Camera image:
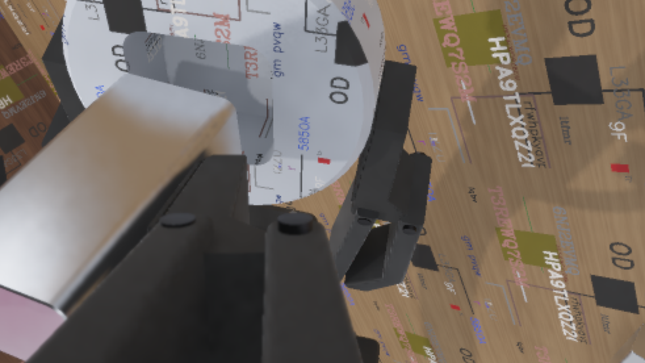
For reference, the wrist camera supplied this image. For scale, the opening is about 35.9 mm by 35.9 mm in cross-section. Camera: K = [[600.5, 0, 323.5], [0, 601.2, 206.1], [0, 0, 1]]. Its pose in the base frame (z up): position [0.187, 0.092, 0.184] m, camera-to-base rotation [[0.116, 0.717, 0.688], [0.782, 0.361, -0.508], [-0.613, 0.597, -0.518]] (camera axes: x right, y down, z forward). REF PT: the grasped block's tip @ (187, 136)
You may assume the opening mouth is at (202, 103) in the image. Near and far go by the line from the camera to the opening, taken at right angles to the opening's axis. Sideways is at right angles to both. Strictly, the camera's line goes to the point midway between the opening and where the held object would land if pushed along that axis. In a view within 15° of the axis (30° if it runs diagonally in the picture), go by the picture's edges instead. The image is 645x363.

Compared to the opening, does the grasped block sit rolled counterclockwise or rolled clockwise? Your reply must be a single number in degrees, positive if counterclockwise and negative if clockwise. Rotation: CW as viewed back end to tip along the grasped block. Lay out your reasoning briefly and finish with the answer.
Across its tip, its midline runs from (134, 121) to (242, 152)
Matched to the opening, that would run from (133, 119) to (242, 154)
So it's rolled about 2° counterclockwise
So: +2
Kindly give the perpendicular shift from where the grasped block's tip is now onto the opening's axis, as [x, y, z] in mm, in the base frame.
[-1.4, 0.3, -0.2]
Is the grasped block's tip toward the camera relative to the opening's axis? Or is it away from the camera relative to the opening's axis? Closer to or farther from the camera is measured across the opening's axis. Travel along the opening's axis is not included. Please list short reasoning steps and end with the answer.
Tip at (187, 136), opening at (202, 103)
Gap along the axis ≈ 11.1 mm
Pushed straight in, it lands at (202, 108)
Its miss has a component of 4.0 px away from the camera
Scale that way ≈ 3.01 px/mm
Offset = 4.0 / 3.01 = 1.3 mm
So: Away
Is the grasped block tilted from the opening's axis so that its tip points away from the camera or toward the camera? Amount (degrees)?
Toward, 7°
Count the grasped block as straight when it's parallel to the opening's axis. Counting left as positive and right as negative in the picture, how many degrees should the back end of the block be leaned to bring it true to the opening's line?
-10°
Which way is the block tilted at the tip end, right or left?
Right
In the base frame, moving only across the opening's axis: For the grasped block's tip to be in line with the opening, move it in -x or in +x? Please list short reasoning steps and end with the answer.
Move right ≈ -0.5 mm, along [0.60, 0.71, -0.38]
Move away from the camera ≈ -1.3 mm, along [0.80, -0.54, 0.27]
x: -0.5 × 0.6 + -1.3 × 0.8 = -1.3 mm
So: -x
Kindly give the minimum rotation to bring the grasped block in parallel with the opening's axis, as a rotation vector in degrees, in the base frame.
[-12, 1, 0]
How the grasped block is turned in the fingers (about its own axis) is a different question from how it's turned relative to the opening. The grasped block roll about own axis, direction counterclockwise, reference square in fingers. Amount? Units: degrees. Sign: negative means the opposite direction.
0
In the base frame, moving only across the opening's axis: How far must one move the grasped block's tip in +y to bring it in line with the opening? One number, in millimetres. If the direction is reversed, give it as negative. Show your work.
Move right ≈ -0.5 mm, along [0.60, 0.71, -0.38]
Move away from the camera ≈ -1.3 mm, along [0.80, -0.54, 0.27]
y: -0.5 × 0.71 + -1.3 × -0.54 = 0.3 mm
So: +0.3
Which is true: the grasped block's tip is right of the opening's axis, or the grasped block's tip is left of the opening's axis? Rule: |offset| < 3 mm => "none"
none
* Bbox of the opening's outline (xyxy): [117, 27, 274, 168]
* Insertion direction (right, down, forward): [0.18, -0.71, 0.68]
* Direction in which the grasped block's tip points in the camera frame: [0.38, -0.67, 0.63]
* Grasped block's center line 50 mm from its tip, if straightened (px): (93, 312)
